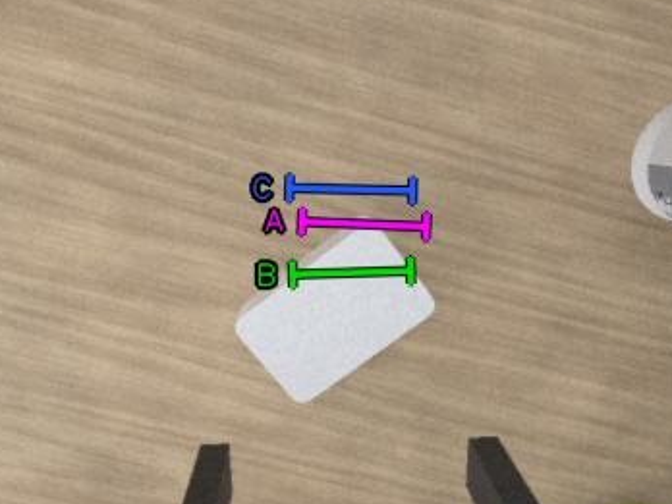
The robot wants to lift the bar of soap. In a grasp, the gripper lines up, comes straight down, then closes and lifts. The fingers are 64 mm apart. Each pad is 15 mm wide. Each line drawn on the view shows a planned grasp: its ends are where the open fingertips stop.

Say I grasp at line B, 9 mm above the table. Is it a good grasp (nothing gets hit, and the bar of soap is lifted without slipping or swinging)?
No.
